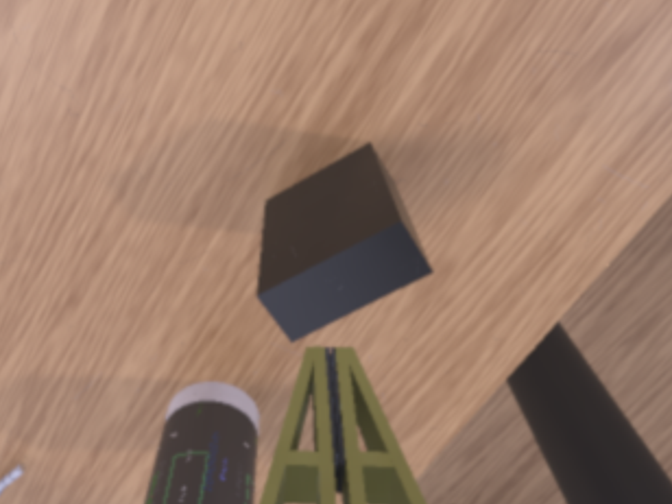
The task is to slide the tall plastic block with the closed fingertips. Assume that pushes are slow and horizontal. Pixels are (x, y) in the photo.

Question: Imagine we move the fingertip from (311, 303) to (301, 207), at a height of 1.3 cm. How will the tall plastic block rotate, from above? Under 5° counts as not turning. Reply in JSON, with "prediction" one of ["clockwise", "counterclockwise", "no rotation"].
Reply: {"prediction": "clockwise"}
